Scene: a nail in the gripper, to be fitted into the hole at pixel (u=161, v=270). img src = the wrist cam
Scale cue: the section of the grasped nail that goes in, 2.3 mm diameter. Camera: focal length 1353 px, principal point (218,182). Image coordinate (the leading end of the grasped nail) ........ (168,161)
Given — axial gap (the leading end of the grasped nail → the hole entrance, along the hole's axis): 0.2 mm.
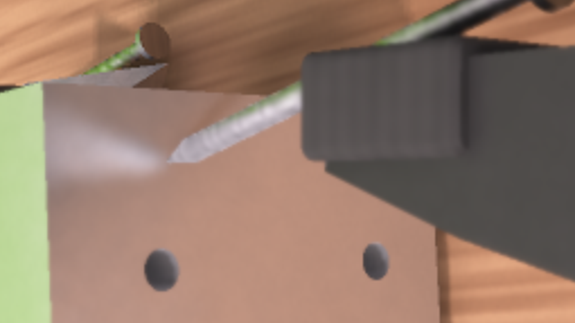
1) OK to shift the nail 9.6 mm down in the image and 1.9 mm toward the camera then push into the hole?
No. Tilt the nail's rear end 11° down in the image, pivoting on its tip. Then make that move, and guide it straight in.
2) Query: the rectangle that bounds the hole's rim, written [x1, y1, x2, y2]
[144, 248, 179, 291]
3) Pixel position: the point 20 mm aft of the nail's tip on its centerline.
(315,88)
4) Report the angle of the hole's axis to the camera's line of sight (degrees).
36
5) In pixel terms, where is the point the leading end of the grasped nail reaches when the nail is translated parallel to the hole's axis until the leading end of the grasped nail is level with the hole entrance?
(167,161)
